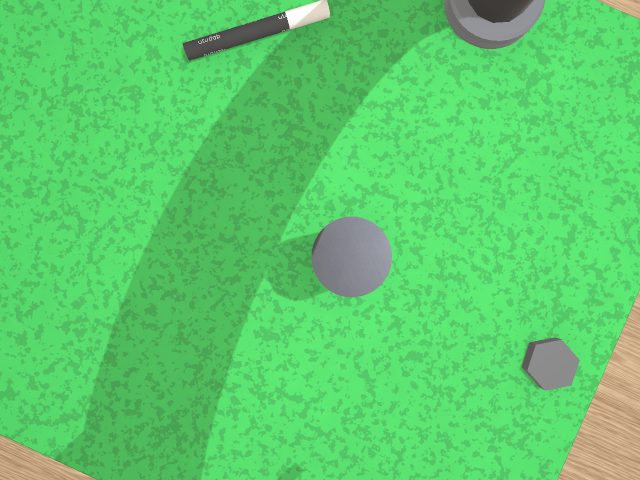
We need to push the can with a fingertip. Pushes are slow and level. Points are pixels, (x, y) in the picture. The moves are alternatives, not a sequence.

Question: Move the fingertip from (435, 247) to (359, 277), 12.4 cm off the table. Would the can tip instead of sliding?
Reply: Yes.

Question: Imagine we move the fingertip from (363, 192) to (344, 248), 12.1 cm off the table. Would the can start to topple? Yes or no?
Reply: Yes

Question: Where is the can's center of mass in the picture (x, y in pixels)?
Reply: (345, 256)
